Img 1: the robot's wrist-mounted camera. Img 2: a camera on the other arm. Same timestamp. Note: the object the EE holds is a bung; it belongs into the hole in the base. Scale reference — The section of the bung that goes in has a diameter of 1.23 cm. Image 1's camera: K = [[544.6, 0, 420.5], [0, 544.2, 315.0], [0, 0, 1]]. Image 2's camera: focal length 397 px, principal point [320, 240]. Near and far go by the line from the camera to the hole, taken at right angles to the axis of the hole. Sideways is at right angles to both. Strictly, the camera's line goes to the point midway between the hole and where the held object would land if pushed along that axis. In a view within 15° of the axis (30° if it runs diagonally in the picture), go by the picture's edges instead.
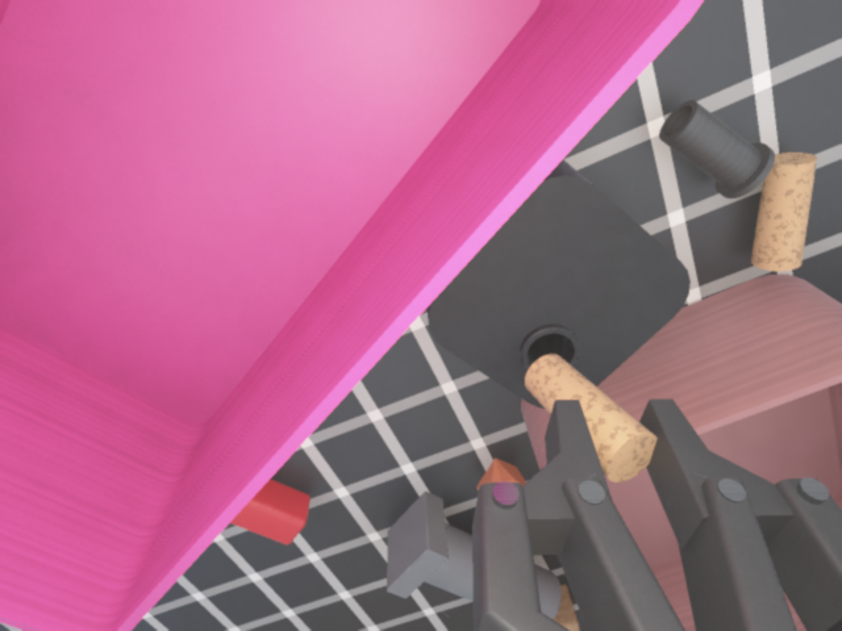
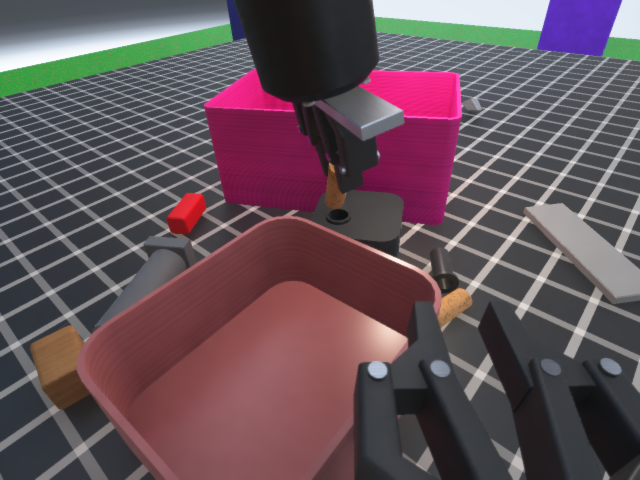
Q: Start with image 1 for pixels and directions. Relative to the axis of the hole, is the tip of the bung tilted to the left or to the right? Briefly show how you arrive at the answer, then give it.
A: Tip at [544, 373]
30 mm back along its center line: [627, 453]
If it were straight, that would be at [579, 458]
The difference has a component of 46.6 px to the right
At about 4.96 px/mm, that's 46.6 / 4.96 = 9.4 mm
Its tail end leans asin(9.4 / 30) = 18° that way, so its tip points to the left
=> Left
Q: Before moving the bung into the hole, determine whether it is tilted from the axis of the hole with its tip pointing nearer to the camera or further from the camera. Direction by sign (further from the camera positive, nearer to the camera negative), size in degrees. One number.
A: -11
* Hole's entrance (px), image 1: [550, 354]
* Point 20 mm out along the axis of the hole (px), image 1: [572, 400]
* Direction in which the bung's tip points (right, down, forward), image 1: [-0.40, -0.47, 0.79]
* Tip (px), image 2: [334, 201]
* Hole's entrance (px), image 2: [338, 214]
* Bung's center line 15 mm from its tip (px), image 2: [337, 185]
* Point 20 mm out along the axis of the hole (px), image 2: [337, 186]
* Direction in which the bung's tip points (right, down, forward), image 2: [-0.08, 0.53, 0.84]
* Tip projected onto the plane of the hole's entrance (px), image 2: [334, 212]
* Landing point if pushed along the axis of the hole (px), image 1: [537, 356]
